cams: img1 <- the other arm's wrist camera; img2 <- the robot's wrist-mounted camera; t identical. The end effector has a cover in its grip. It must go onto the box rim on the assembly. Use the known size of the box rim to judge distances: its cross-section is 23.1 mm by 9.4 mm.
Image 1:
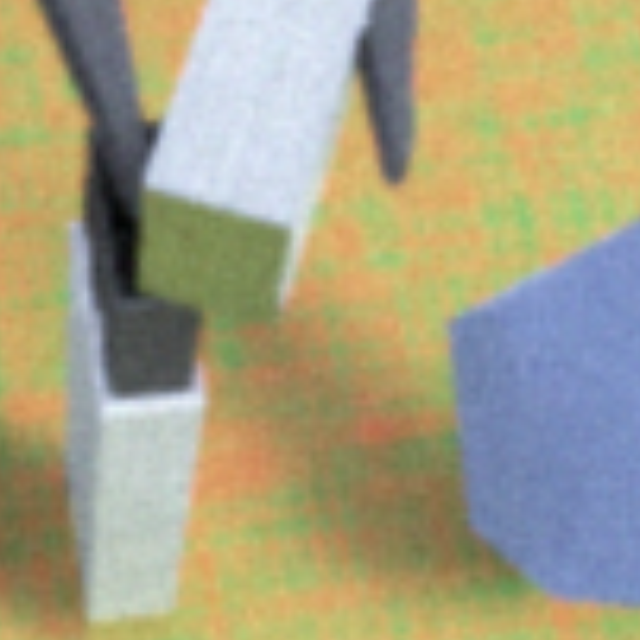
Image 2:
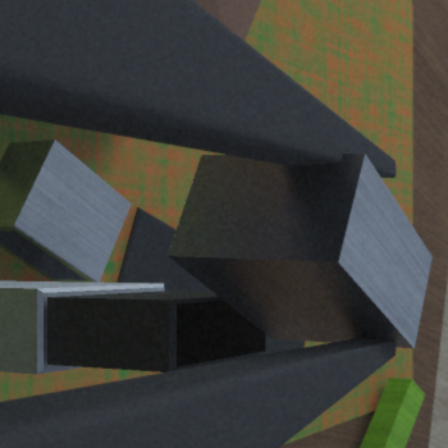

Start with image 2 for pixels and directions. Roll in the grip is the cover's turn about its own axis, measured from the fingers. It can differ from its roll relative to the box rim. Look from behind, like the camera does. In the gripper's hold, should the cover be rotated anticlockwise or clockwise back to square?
It should be rotated anticlockwise by 26 degrees.

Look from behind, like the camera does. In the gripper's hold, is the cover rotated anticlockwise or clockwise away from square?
It's rotated clockwise by 26 degrees.

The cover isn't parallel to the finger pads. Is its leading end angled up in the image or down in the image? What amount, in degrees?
Up, 2°

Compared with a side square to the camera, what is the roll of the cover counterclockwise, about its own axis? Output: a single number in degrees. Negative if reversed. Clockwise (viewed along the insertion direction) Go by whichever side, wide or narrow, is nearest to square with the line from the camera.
-25

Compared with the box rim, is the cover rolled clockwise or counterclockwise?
Clockwise

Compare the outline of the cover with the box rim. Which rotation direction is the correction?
Counterclockwise

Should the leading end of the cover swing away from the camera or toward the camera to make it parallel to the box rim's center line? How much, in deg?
Away, 3°

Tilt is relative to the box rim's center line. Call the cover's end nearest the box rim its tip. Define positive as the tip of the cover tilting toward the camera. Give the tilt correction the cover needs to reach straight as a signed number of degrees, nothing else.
-3
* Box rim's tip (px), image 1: (144, 212)
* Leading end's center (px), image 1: (245, 195)
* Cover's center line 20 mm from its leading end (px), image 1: (258, 100)
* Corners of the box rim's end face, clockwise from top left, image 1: (85, 127), (170, 117), (205, 301), (116, 312)
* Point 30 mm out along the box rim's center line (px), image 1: (157, 48)
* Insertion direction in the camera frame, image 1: [0.00, 0.40, 0.92]
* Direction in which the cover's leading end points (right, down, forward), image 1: [0.03, 0.34, 0.94]
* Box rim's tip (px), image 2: (224, 329)
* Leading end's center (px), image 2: (237, 253)
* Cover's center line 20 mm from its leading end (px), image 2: (365, 258)
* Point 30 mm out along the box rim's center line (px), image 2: (416, 337)
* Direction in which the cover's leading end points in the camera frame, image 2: [-0.94, -0.03, 0.33]
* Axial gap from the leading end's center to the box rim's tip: 1.9 mm
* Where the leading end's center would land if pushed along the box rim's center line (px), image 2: (226, 253)
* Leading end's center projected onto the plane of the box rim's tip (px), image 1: (244, 205)

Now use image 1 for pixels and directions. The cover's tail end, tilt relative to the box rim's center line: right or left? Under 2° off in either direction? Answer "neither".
neither

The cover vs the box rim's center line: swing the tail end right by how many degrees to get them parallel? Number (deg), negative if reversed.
+1
